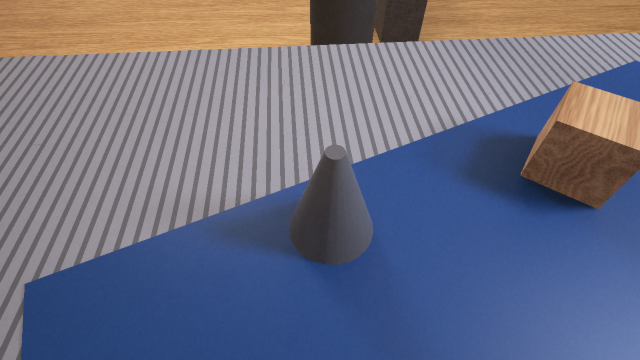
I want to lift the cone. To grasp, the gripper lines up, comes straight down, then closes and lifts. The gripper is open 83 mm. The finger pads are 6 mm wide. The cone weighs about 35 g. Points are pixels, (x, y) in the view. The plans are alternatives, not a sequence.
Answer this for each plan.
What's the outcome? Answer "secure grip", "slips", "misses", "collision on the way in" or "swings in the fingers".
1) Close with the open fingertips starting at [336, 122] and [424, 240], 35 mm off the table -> misses
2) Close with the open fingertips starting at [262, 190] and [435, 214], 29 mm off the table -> secure grip
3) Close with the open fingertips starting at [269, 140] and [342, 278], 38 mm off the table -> misses
